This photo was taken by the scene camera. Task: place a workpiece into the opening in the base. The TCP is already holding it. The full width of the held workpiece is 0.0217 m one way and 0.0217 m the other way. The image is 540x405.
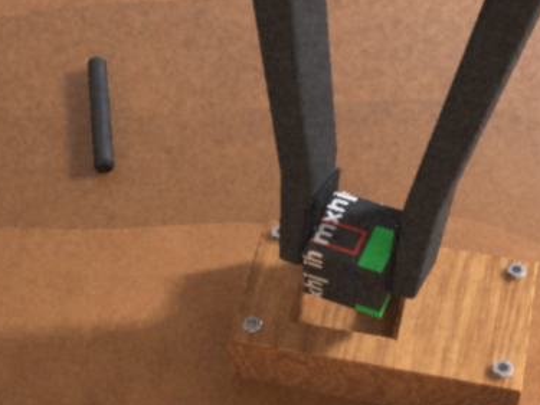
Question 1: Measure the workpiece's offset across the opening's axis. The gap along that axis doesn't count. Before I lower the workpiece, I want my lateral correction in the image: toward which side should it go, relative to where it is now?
The left.

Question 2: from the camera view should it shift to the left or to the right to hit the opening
to the left

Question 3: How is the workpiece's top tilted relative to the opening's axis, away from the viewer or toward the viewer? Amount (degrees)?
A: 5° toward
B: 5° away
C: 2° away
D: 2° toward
A

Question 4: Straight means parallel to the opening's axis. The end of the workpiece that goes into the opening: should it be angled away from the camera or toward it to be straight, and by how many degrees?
Toward the camera, 5°

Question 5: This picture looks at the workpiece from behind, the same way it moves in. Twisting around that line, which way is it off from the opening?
Clockwise.

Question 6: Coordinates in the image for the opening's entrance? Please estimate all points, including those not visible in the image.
(352, 288)

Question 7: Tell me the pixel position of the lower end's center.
(356, 275)

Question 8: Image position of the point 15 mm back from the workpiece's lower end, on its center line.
(357, 242)

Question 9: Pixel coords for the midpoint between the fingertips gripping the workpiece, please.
(357, 259)

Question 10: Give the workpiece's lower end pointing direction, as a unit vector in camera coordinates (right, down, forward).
[0.05, 0.58, 0.82]

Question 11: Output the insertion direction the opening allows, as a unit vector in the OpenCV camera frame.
[0.03, 0.64, 0.76]

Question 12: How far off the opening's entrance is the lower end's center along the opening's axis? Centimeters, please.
0.59 cm

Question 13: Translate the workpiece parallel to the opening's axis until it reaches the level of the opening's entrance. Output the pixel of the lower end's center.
(356, 289)
